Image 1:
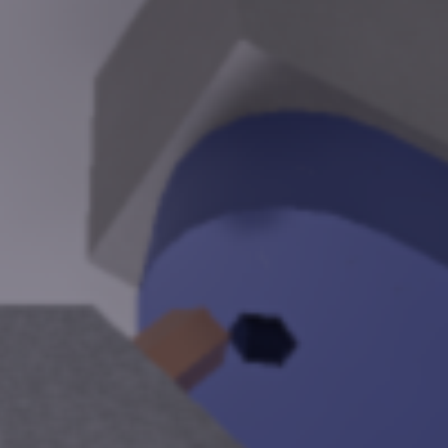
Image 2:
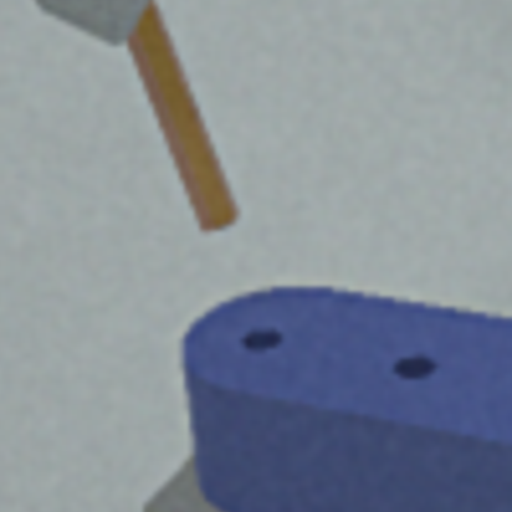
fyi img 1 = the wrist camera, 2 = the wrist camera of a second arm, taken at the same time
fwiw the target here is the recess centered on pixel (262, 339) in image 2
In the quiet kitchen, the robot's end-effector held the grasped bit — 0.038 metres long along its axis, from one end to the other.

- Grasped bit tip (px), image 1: [198, 335]
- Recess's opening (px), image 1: [261, 339]
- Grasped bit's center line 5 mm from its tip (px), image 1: [170, 356]
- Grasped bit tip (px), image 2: [221, 224]
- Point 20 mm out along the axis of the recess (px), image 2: [244, 172]
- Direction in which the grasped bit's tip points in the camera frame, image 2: [0.35, 0.90, 0.27]
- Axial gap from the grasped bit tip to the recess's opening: 11 mm
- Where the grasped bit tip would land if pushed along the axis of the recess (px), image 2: [231, 312]
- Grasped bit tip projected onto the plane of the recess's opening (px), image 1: [212, 257]

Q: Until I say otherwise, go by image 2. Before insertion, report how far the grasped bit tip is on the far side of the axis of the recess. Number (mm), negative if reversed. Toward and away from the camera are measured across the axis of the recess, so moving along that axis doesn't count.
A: 7

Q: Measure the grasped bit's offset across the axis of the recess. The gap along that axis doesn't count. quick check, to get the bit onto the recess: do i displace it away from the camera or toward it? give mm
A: toward the camera, 7 mm

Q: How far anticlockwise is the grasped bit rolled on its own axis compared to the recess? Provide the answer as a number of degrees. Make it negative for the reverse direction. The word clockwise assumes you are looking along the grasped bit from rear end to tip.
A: 18

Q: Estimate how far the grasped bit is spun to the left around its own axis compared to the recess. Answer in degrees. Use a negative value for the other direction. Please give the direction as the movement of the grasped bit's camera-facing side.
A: -18

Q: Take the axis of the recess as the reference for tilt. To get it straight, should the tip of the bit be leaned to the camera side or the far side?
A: Lean it 12° to the far side.

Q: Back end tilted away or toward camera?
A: away

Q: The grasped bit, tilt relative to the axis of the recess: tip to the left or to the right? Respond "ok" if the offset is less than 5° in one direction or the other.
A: Right
